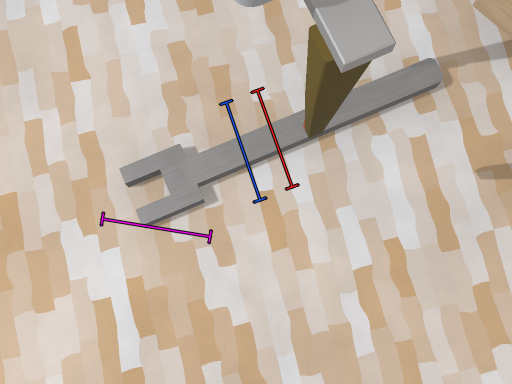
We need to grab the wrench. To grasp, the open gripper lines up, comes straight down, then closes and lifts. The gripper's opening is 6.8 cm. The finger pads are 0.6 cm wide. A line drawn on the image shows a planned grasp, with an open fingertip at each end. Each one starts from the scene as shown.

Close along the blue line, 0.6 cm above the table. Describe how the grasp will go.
It's held firmly, and lifts cleanly.

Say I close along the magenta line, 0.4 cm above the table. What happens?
A finger catches its edge, and pushes it aside.
